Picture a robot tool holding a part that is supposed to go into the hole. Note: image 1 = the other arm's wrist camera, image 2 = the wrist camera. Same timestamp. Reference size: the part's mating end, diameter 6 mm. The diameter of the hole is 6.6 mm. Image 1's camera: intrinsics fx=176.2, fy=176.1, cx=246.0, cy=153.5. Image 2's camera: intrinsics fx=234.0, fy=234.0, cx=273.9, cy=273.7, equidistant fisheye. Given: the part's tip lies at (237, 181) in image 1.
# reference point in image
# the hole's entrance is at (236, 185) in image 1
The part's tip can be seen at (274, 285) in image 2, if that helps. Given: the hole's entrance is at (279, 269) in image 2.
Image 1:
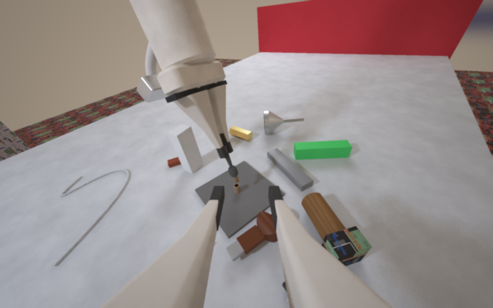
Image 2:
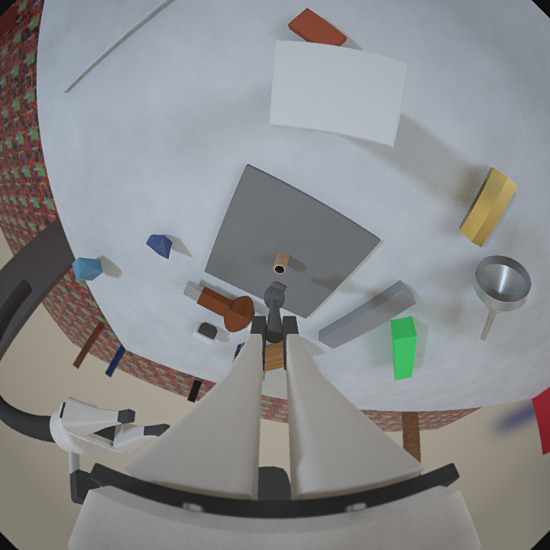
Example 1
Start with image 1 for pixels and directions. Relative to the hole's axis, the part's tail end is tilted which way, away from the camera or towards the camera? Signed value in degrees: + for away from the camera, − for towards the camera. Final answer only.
+20
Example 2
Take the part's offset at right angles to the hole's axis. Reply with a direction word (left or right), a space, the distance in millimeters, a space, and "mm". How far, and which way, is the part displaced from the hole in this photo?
right 3 mm
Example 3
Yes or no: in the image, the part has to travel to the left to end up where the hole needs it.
Yes
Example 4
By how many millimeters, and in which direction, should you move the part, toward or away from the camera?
4 mm away from the camera
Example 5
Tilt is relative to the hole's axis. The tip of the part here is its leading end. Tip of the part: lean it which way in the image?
Left
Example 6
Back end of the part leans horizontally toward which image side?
Left
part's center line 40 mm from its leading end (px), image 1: (228, 159)
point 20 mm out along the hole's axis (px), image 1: (234, 177)
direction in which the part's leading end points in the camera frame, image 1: [0.32, 0.88, 0.35]
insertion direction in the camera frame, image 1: [0.10, 0.77, 0.63]
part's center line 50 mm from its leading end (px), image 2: (274, 323)
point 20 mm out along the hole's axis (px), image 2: (275, 287)
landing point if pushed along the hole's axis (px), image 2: (277, 273)
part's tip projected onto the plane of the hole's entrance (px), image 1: (238, 187)
